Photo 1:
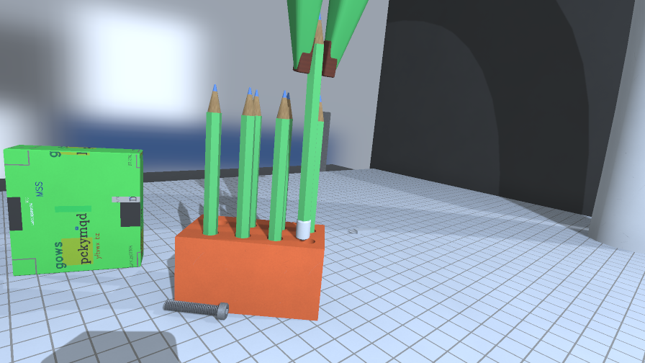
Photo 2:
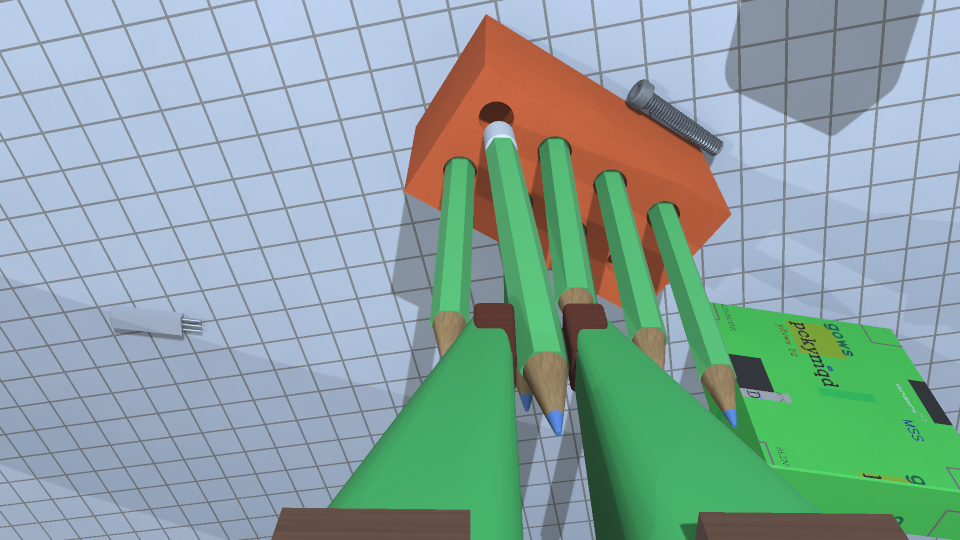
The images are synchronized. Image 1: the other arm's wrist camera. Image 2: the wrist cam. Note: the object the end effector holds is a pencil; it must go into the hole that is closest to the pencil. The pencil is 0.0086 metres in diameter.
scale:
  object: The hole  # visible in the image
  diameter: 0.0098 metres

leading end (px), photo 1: (302, 237)
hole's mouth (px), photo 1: (307, 240)
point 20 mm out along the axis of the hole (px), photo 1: (309, 209)
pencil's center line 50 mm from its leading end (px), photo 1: (308, 158)
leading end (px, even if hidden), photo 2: (498, 134)
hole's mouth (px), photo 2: (496, 118)
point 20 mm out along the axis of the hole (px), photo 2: (496, 150)
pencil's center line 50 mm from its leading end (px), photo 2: (513, 210)
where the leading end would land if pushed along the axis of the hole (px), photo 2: (498, 134)
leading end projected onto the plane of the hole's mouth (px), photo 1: (302, 238)
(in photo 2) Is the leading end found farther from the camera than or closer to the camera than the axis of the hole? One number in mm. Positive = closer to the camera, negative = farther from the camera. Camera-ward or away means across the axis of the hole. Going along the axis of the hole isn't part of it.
-5
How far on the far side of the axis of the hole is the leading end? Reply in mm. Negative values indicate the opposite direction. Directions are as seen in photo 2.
5
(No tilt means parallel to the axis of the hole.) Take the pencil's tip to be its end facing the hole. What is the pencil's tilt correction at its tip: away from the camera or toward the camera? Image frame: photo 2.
The tip needs 5.1° toward the camera.
